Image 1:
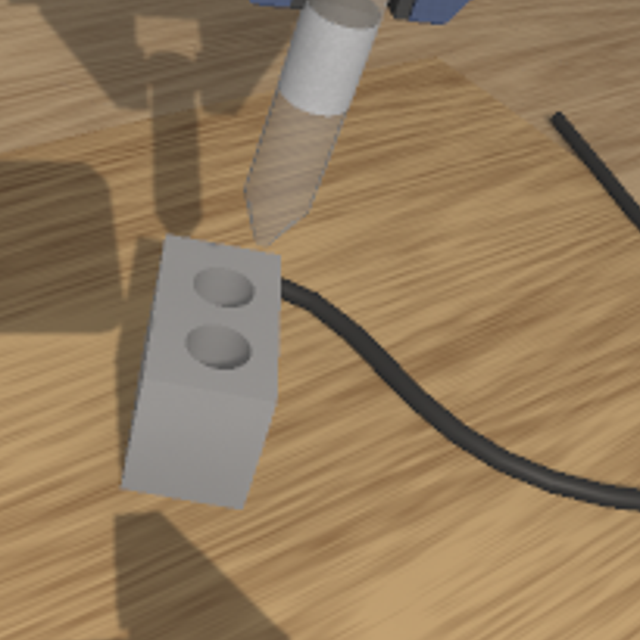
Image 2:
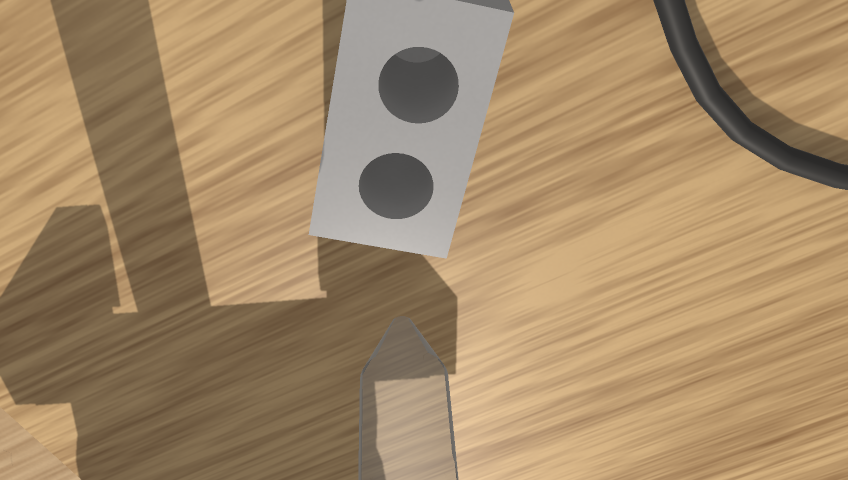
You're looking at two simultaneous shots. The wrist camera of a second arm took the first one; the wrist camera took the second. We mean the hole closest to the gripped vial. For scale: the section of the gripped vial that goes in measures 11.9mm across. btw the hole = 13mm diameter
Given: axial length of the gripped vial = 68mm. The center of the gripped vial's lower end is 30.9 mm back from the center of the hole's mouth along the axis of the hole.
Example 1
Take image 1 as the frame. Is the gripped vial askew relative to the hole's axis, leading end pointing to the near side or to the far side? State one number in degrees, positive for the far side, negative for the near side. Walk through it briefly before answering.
If it were straight, the gripped vial would be seen about 54° from end-on
It's seen about 49° from end-on
Its tail end leans 54 - 49 = 5° to the near side, so its leading end points to the far side
So: 5
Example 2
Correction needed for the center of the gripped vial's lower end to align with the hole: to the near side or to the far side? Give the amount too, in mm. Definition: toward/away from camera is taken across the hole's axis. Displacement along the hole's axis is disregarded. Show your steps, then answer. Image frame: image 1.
Image 1: leading end at (262, 240), hole at (218, 346)
Image 2: leading end at (401, 323), hole at (396, 186)
Let g be the gap along the axis, d the offset away from image 1's camera, and s the offset to the right in image 1
s ≈ 2.9 mm
In image 1 it looks 20.0 mm out along the axis: 0.76 g + 0.65 d - 0.01 s = 20.0
In image 2 it looks 19.7 mm out along the axis: 0.47 g - 0.85 d + 0.24 s = 19.7
Solving: g = 30.9 mm, d = -5.3 mm
So: 5.3 mm to the far side
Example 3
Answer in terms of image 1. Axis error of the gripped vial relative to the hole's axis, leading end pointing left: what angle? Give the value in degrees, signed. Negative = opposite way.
4
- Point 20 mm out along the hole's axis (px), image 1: (238, 267)
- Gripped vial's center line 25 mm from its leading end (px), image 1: (300, 131)
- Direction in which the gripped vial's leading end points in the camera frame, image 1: [-0.15, 0.66, 0.74]
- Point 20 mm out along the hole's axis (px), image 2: (394, 248)
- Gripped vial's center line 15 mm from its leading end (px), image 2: (405, 404)
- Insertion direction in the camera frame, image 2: [-0.02, -0.53, 0.85]
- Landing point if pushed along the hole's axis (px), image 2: (403, 216)
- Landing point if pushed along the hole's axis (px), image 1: (228, 367)
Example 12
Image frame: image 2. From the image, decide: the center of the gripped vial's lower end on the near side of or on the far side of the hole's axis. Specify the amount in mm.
5.8 mm to the far side
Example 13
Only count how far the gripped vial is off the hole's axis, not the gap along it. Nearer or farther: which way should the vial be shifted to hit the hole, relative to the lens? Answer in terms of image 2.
Nearer
